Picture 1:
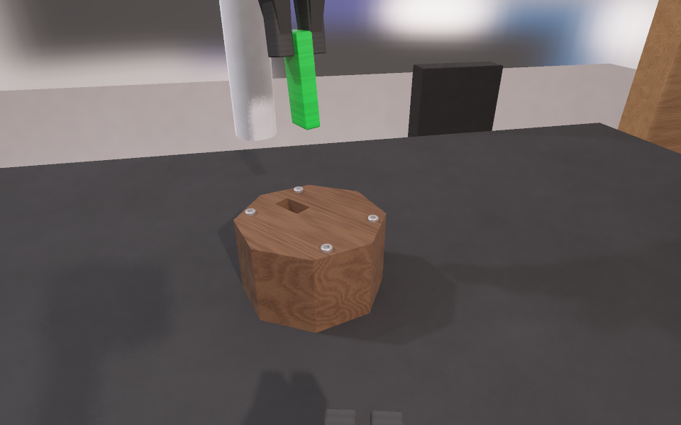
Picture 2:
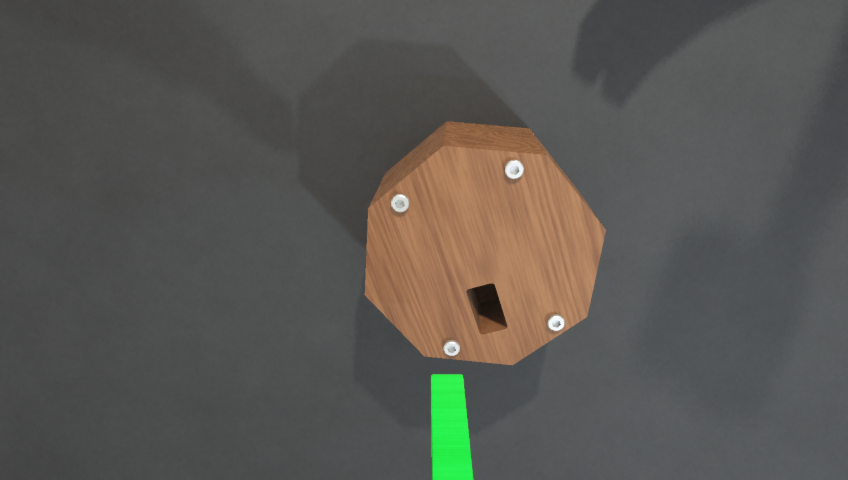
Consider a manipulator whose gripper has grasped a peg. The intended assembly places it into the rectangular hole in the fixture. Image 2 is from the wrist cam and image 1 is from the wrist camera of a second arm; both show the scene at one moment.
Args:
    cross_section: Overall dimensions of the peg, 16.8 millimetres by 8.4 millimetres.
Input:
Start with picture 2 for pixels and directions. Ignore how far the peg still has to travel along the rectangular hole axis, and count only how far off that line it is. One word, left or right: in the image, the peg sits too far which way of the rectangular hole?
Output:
left

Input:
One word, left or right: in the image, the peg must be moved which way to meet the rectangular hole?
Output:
right

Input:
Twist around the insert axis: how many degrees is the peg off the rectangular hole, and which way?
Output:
18°, clockwise

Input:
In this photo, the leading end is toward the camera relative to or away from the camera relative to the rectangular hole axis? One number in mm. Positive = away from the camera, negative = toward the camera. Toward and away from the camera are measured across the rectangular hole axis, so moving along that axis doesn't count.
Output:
3

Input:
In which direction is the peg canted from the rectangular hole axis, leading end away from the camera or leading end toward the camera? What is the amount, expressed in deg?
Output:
Toward, 2 degrees

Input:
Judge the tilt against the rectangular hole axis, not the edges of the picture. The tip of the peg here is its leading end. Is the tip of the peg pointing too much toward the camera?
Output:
Yes

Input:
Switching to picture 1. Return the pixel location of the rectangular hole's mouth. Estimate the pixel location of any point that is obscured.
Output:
(292, 205)

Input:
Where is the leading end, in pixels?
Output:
(306, 125)

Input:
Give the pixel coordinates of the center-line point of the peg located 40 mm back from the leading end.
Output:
(297, 46)

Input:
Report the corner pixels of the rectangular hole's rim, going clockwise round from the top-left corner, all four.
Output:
(274, 203), (287, 197), (310, 207), (297, 213)

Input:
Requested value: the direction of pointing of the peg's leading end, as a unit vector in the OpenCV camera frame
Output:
[0.07, 0.87, 0.48]

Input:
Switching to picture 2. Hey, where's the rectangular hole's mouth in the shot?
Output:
(487, 309)

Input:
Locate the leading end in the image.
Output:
(446, 398)

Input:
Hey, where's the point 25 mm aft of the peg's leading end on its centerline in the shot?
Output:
(450, 471)

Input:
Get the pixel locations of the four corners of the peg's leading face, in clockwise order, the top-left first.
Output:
(432, 374), (460, 374), (459, 421), (433, 421)

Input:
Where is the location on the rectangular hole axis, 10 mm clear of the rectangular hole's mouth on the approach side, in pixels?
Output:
(488, 324)

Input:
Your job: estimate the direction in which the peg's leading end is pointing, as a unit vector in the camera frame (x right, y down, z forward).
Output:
[0.00, -0.40, 0.92]

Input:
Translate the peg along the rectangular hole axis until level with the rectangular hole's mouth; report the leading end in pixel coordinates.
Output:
(449, 317)

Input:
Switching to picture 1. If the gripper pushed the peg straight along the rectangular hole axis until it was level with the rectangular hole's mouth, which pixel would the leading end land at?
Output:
(308, 197)
